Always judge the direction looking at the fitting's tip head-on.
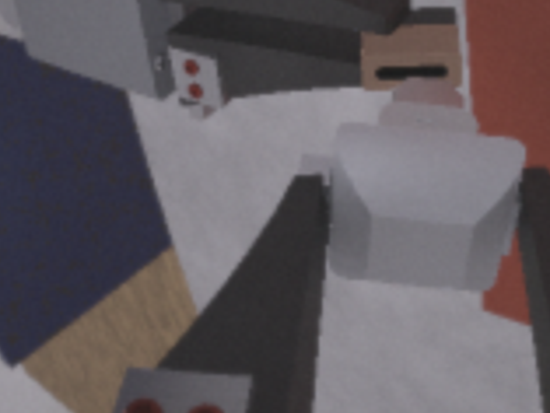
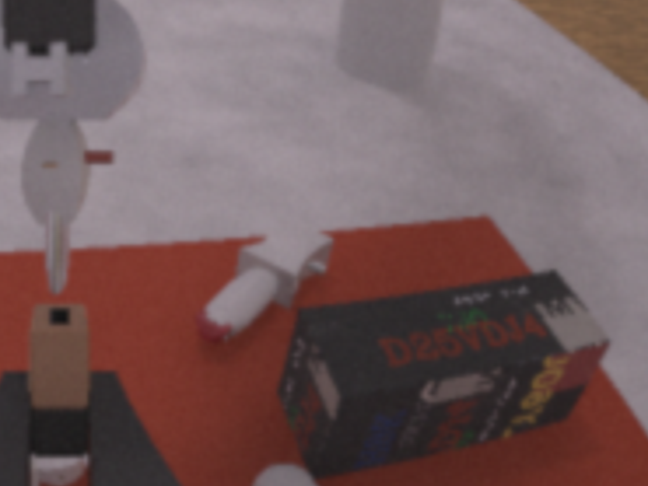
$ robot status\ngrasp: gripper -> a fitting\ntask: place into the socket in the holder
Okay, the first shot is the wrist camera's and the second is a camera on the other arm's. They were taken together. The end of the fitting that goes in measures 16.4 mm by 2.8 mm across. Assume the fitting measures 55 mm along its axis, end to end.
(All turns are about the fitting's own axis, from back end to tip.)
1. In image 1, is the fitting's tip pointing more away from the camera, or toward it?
away
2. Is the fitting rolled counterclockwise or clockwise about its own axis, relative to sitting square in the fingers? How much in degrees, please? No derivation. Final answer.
counterclockwise, 7°
